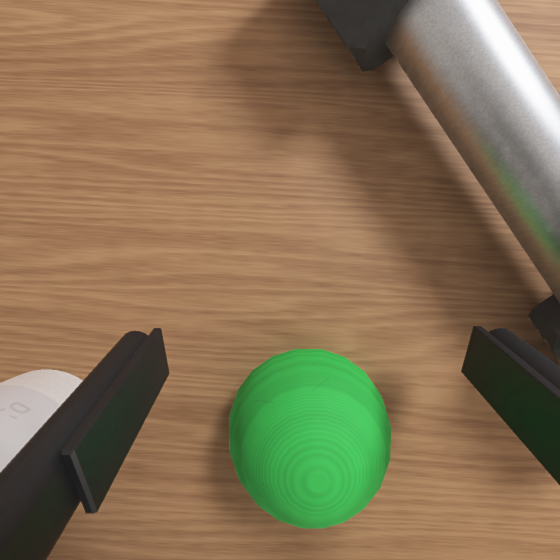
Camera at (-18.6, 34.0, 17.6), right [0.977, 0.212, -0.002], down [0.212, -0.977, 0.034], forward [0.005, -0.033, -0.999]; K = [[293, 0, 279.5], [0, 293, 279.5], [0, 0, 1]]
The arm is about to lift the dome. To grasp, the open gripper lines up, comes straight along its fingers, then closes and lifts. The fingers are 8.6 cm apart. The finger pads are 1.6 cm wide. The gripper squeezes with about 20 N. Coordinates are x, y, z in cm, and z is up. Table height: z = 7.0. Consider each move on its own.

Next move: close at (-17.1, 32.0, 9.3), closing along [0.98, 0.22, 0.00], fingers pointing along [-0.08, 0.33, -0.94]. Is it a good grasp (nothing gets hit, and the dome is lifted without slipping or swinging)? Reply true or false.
false

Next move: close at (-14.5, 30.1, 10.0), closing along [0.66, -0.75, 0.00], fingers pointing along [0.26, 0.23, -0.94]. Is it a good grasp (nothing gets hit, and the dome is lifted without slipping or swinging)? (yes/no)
no
